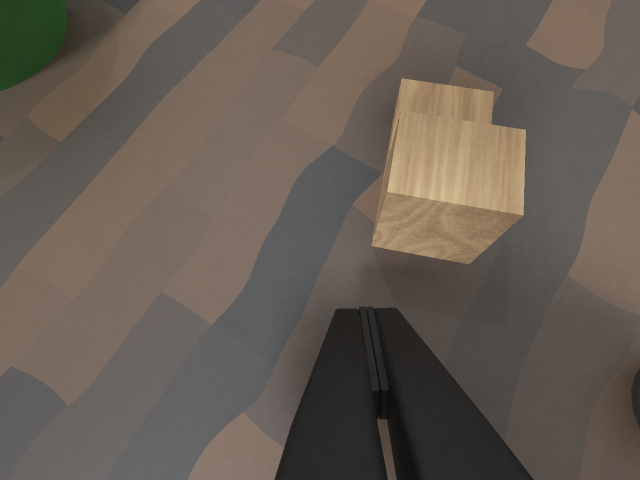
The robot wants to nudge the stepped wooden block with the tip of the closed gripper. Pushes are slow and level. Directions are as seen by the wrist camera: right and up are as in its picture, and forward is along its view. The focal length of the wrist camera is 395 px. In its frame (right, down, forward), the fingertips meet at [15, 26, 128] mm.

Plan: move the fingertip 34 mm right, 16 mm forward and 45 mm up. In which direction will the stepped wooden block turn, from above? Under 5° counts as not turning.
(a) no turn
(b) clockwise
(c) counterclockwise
c
